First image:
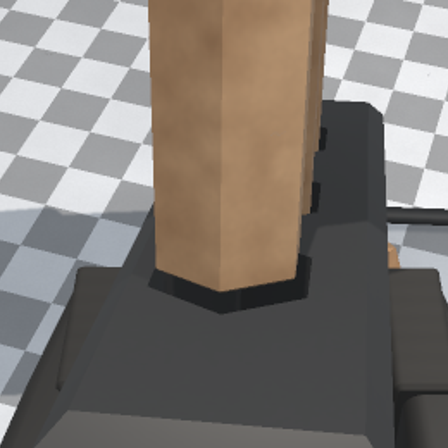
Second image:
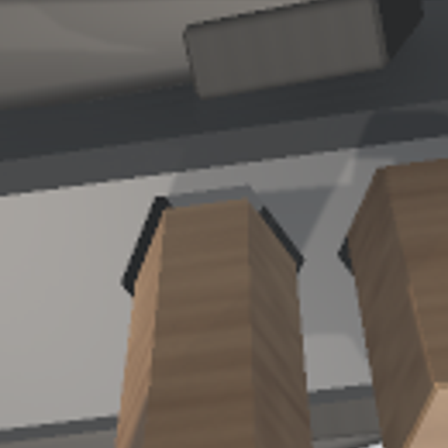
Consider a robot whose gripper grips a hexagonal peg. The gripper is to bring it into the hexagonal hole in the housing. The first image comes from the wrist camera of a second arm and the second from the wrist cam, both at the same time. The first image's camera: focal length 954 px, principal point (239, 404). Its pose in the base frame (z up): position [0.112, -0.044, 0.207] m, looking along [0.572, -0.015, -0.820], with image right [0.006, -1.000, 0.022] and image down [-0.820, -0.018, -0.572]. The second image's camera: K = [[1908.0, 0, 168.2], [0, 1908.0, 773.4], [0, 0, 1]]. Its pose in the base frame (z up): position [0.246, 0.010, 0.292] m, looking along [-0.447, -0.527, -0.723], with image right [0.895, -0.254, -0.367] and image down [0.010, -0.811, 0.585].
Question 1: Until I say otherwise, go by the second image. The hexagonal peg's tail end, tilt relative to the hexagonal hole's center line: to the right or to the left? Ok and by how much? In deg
0.1° left
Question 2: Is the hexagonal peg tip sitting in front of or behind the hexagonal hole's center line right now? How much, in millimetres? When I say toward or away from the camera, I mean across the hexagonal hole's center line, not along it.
0.3 mm in front
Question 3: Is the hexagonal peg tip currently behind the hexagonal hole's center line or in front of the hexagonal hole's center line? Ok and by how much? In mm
0.3 mm in front
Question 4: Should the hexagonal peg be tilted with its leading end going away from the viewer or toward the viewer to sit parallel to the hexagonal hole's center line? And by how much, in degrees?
0.1° toward
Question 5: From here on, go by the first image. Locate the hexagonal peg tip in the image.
(230, 258)
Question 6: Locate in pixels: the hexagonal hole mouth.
(232, 271)
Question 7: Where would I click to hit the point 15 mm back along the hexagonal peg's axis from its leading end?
(232, 94)
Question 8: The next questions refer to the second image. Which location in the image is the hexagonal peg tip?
(215, 272)
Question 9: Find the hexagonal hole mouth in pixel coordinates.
(212, 271)
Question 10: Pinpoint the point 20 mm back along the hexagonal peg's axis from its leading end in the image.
(213, 354)
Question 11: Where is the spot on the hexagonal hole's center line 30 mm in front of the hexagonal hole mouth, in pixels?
(210, 401)
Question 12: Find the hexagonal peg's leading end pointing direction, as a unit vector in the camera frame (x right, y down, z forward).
[0.03, -0.55, 0.84]
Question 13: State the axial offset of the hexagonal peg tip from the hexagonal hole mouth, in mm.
1.1
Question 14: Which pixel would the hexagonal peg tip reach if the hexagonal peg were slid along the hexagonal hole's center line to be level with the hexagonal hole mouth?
(215, 267)
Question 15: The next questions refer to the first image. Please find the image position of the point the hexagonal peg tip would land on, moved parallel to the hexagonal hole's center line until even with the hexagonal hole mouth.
(229, 270)
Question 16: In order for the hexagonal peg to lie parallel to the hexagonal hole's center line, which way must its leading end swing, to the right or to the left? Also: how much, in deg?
0.1° left
